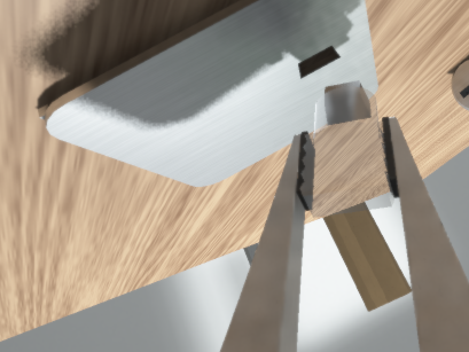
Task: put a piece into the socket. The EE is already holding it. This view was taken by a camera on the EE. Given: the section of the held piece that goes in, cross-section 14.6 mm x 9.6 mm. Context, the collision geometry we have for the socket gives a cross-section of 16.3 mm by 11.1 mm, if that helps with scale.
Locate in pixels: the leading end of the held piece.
(345,93)
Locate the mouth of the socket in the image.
(317,61)
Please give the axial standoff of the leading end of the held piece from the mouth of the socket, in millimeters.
15 mm
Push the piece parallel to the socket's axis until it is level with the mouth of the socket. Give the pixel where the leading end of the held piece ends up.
(325,59)
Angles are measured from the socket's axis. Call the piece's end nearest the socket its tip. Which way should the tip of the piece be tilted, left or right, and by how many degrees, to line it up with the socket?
Left, 18.0 degrees
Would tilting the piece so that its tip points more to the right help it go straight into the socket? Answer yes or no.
no
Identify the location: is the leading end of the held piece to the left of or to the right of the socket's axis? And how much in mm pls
Right, 3 mm
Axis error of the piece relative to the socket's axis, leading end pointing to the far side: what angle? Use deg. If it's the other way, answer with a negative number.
32.0
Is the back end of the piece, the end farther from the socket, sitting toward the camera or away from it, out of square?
Toward the camera
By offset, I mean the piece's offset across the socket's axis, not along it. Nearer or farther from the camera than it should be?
farther
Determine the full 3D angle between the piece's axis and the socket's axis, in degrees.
36.2°
